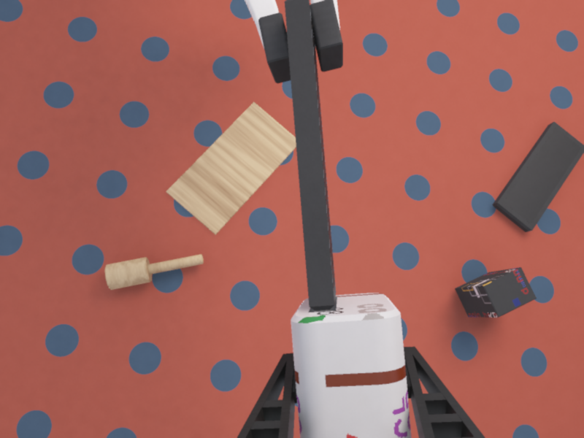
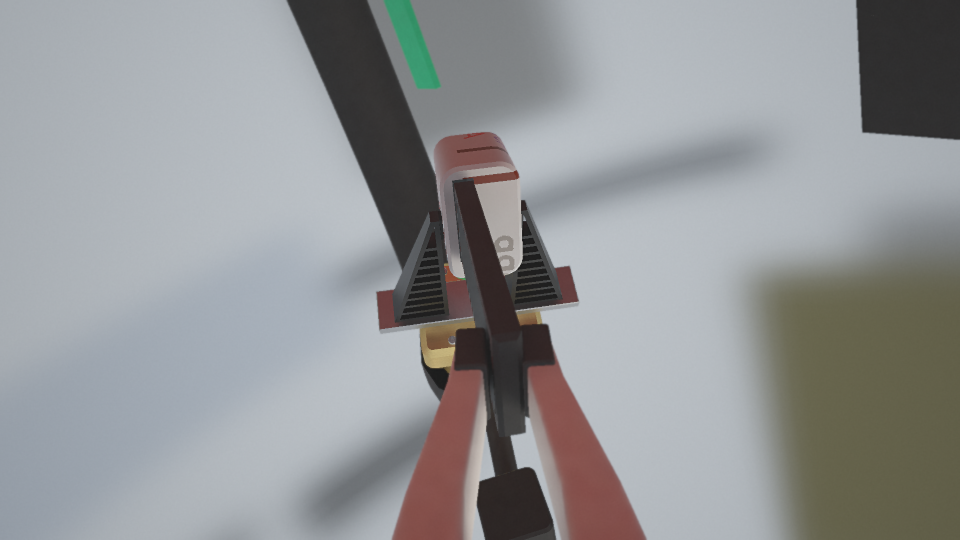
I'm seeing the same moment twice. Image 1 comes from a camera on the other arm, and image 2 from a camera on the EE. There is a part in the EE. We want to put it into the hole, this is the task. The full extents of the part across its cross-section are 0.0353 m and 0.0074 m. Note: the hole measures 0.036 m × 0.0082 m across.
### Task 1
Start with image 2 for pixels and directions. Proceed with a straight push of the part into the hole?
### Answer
Yes. It's lined up and straight, so slide it straight in.
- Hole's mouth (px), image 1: [324, 303]
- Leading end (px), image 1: [324, 303]
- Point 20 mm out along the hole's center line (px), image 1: [319, 243]
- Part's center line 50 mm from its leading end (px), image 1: [312, 153]
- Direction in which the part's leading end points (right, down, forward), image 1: [0.08, 1.00, -0.04]
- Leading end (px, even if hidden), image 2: [466, 221]
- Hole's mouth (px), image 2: [466, 221]
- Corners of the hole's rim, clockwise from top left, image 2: [452, 180], [473, 177], [480, 259], [460, 262]
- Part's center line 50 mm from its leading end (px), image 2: [485, 292]
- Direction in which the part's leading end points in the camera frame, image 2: [-0.14, -0.52, 0.84]
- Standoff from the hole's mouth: 0.2 mm
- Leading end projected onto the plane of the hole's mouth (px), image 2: [466, 221]
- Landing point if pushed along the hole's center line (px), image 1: [324, 303]

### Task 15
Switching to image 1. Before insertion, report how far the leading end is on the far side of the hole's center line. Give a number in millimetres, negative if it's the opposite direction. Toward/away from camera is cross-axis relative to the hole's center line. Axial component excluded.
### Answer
0.0
